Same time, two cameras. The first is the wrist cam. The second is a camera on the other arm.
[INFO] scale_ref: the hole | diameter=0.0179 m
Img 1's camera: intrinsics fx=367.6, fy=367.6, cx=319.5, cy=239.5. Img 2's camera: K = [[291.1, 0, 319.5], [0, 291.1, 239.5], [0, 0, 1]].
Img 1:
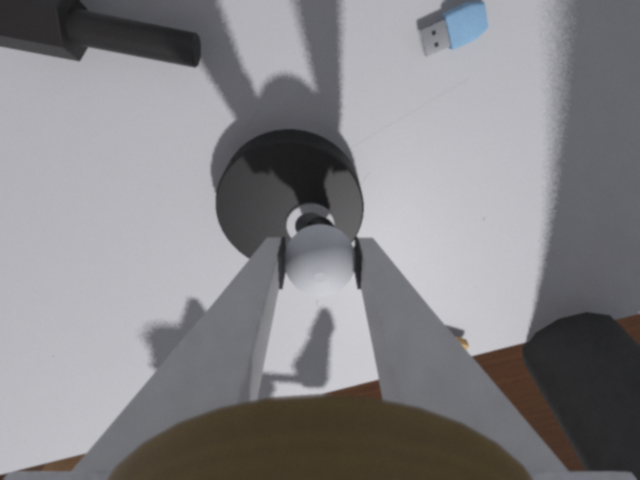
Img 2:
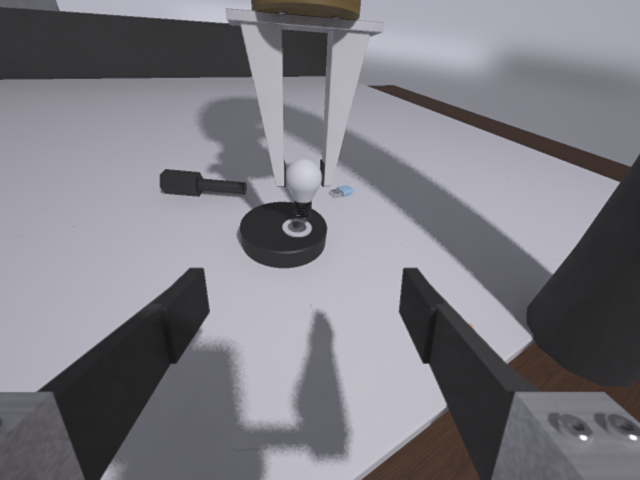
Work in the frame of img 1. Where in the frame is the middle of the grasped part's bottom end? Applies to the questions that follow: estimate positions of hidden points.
(320, 230)
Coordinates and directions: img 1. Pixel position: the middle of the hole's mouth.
(310, 226)
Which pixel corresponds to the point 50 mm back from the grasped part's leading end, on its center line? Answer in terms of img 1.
(320, 274)
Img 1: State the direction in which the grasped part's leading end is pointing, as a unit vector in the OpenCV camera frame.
[0.00, -0.39, 0.92]
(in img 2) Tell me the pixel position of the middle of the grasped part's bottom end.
(302, 216)
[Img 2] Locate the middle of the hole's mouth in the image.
(297, 226)
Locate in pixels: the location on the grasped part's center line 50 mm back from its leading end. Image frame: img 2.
(303, 162)
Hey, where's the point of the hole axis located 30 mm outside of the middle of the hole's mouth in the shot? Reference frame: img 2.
(298, 199)
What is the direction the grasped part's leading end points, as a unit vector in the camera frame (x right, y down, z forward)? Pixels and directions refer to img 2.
[-0.05, 0.87, 0.49]
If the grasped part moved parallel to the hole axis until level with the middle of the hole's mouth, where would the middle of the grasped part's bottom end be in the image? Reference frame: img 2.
(302, 224)
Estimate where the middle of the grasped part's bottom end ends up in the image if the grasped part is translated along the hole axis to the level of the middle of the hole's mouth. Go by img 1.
(319, 221)
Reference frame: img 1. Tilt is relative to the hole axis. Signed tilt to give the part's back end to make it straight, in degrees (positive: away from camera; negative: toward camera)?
+10°
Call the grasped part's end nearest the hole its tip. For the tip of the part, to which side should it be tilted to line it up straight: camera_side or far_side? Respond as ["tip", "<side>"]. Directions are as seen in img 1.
["tip", "camera_side"]
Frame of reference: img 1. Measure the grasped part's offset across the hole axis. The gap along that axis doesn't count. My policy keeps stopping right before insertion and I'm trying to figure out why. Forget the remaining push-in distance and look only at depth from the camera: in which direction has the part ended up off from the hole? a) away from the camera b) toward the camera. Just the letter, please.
b
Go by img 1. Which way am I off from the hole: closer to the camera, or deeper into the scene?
Closer to the camera.
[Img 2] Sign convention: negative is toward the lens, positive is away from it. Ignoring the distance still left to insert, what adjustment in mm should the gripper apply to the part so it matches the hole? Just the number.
-3.9
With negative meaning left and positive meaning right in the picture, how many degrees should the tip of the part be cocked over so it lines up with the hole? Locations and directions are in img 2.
-2°
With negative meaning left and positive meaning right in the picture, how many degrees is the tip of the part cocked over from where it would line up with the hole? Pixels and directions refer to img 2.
2°
